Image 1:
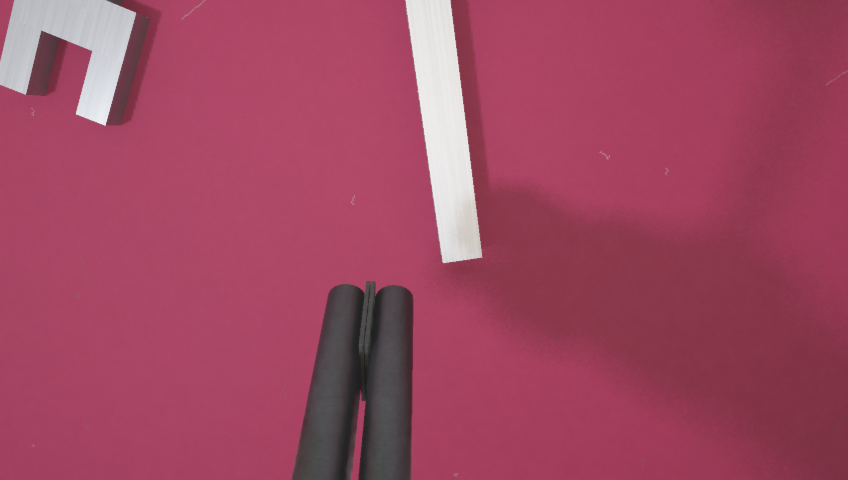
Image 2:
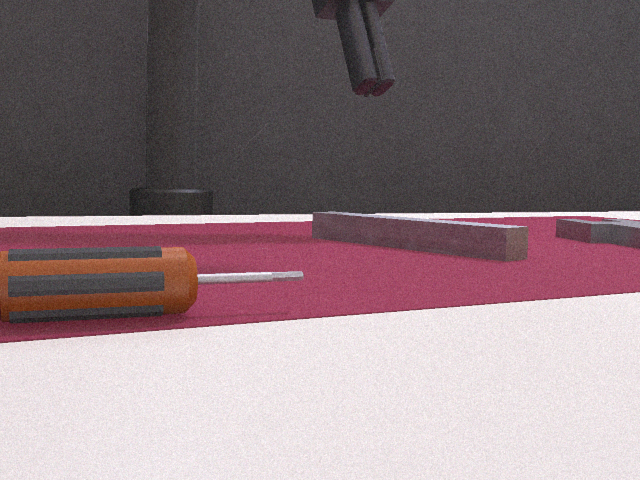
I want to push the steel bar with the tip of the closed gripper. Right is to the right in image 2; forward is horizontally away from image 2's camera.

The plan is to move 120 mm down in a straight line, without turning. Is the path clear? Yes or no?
No
